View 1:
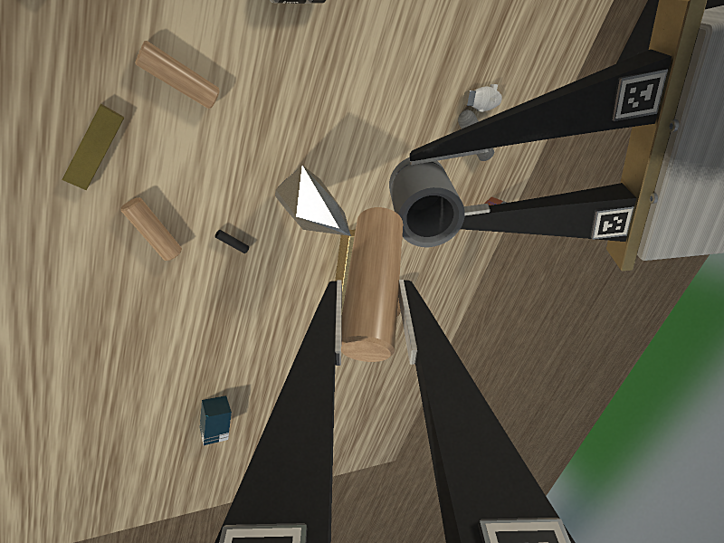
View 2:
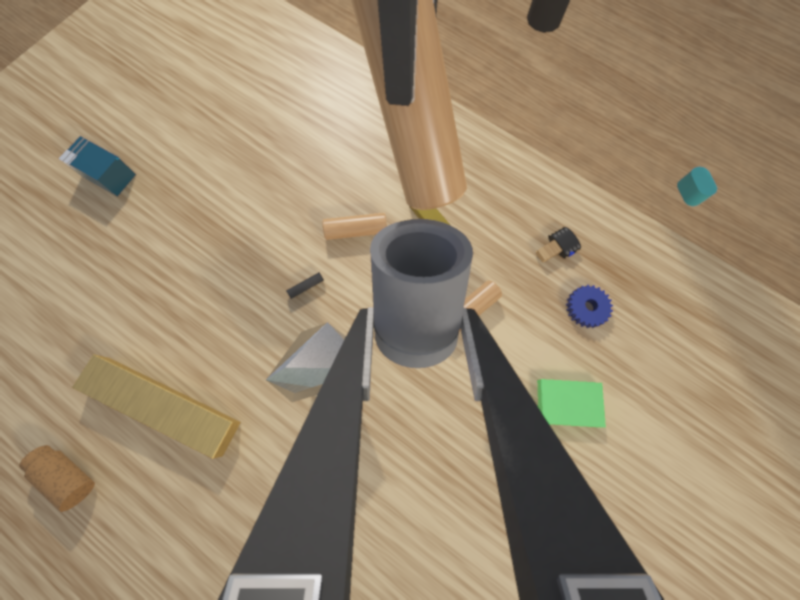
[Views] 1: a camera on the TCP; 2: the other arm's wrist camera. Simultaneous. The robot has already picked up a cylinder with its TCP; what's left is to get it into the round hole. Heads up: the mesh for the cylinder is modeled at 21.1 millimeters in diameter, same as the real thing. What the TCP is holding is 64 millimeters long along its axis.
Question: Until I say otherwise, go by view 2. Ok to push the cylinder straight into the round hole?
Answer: No. Swing the cylinder's back end 17° right and 11° towards the camera, pivoting on its tip. Move the cylinder 3.7 mm left and 23.9 mm towards the camera. Then guide it straight in.
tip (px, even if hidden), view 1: (380, 221)
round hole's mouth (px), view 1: (430, 219)
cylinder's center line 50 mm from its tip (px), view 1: (369, 317)
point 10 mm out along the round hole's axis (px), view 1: (434, 229)
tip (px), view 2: (437, 197)
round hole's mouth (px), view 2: (421, 248)
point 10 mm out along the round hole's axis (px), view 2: (423, 221)
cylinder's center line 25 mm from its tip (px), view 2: (419, 121)
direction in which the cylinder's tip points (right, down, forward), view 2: [0.27, 0.80, 0.53]
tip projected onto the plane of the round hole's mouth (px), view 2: (436, 206)
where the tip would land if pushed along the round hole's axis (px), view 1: (379, 218)
